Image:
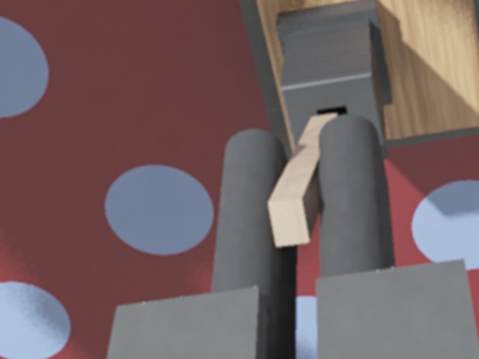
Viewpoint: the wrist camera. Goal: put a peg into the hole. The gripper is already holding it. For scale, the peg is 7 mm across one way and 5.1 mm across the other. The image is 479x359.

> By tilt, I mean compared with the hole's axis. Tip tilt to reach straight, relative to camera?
15° toward the camera.

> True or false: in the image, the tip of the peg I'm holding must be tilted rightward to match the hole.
False

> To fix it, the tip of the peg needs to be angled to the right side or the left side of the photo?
It needs to be angled to the left side.

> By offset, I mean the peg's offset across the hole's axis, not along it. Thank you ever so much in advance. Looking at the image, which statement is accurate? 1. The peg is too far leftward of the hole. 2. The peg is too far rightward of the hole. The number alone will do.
1
